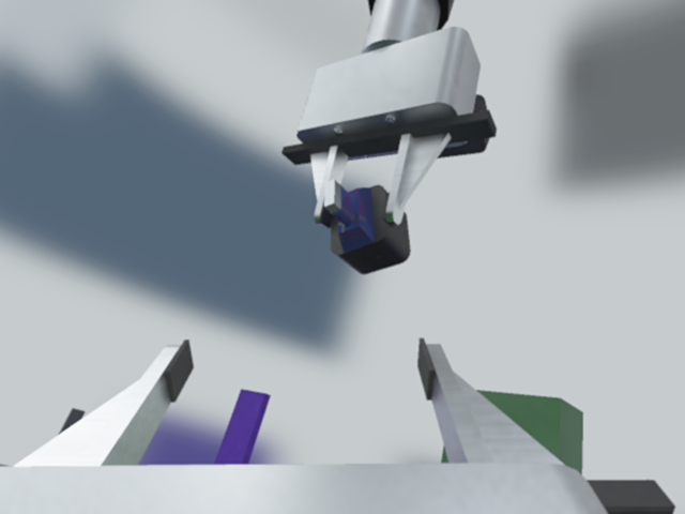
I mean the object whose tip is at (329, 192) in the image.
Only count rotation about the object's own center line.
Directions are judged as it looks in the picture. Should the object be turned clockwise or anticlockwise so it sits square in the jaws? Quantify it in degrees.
clockwise, 19 degrees
